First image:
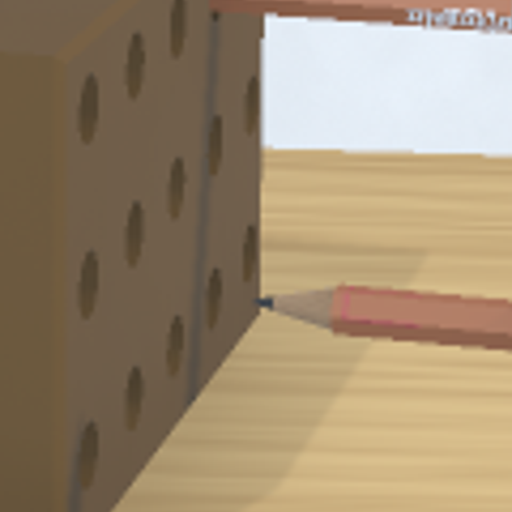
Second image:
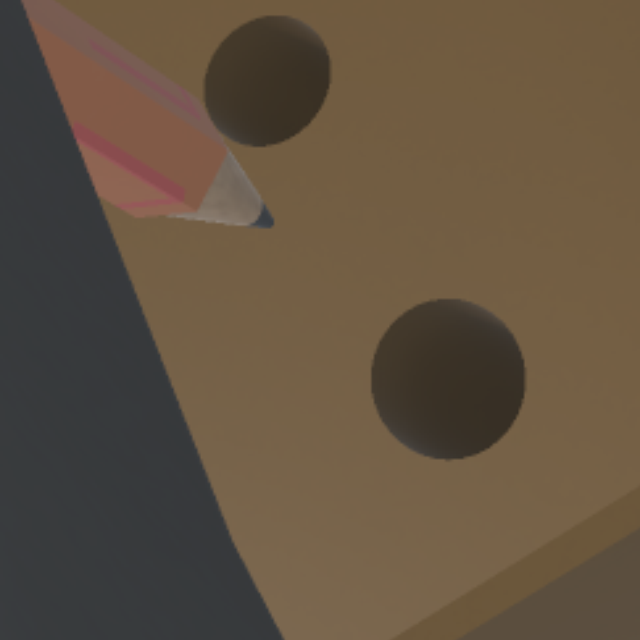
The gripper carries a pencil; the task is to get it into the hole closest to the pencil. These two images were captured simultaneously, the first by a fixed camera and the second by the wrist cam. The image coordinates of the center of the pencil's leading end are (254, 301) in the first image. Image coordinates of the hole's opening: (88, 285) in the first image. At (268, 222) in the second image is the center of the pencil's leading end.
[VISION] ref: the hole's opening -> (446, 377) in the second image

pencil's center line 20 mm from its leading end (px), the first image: (368, 312)
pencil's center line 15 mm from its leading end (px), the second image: (162, 155)
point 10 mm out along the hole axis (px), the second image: (389, 342)
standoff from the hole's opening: 29 mm
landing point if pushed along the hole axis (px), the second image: (442, 334)
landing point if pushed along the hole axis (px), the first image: (93, 288)
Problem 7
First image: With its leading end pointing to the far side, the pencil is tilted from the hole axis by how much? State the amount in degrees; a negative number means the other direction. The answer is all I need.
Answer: +1
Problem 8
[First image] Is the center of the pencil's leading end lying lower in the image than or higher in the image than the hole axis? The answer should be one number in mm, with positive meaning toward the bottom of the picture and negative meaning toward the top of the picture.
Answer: +1
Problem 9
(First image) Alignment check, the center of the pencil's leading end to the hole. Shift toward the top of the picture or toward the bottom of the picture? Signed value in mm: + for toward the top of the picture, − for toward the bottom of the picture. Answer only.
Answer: +1
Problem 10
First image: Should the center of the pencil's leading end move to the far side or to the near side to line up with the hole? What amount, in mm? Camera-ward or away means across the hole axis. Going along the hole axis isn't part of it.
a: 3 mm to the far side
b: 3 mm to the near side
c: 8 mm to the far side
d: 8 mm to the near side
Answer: b
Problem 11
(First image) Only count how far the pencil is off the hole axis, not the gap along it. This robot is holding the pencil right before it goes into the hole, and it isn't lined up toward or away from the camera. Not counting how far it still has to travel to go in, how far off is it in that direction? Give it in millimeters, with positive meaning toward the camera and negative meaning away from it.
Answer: -3 mm
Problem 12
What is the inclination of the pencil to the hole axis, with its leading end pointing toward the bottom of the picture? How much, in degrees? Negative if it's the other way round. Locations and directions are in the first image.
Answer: -1
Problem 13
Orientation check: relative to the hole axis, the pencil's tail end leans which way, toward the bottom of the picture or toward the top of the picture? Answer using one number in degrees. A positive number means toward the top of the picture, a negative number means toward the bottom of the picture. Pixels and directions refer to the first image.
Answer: -1
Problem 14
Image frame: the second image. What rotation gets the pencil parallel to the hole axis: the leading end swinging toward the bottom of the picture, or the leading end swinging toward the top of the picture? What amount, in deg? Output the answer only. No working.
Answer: 1° down
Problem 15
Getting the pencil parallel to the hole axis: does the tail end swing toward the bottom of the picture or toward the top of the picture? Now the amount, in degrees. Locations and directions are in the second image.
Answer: 1° up
